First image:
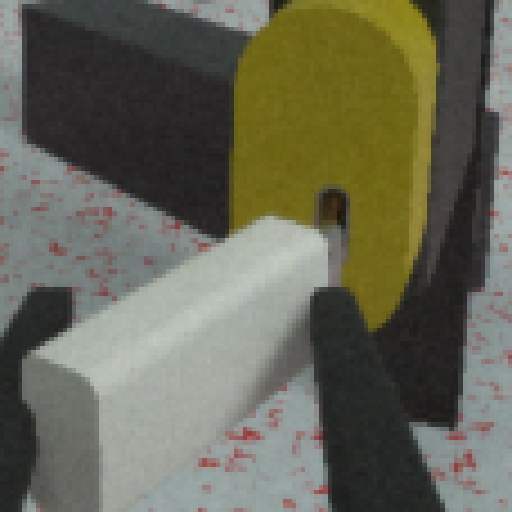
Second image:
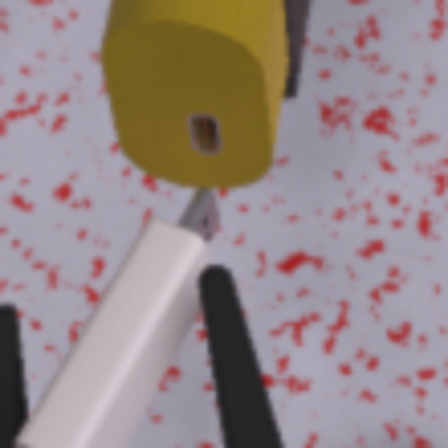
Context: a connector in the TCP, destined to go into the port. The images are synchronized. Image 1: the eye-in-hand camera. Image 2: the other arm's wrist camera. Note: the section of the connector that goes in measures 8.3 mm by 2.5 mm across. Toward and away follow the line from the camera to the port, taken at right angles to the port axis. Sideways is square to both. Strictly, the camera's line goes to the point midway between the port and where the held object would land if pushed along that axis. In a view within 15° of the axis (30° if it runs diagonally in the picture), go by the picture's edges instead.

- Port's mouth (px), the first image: (332, 226)
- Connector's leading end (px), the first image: (332, 259)
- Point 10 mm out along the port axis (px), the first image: (310, 267)
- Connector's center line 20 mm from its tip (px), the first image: (211, 342)
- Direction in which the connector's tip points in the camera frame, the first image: [0.59, -0.20, 0.79]
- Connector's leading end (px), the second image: (210, 204)
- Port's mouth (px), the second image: (205, 133)
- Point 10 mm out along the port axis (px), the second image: (193, 203)
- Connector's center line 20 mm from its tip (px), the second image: (130, 340)
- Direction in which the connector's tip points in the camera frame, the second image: [0.43, -0.76, 0.49]
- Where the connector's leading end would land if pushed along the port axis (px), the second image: (223, 128)
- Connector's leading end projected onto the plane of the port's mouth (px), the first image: (354, 216)

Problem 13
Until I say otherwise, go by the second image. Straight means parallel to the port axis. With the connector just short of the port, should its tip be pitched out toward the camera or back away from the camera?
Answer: Back away from the camera

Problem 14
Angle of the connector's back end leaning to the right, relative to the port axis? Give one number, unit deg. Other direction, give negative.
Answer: -19

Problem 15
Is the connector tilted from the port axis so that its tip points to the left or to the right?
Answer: Right

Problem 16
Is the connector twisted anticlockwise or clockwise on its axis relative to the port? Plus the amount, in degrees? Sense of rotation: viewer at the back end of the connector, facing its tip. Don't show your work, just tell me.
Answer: 2° anticlockwise

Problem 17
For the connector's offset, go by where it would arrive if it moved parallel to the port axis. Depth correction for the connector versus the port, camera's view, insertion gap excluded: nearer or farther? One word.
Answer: farther

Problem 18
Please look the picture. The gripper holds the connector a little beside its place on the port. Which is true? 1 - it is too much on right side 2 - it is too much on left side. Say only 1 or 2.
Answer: 1

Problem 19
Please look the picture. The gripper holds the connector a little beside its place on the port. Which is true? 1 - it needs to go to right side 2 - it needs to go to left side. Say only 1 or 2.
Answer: 2

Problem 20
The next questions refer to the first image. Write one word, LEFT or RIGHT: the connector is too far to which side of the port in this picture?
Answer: RIGHT

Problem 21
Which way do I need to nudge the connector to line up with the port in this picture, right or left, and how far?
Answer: Left, 1.6 mm

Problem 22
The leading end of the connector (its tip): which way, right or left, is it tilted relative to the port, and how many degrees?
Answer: Right, 18°

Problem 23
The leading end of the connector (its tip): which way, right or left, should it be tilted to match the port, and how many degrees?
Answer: Left, 18°
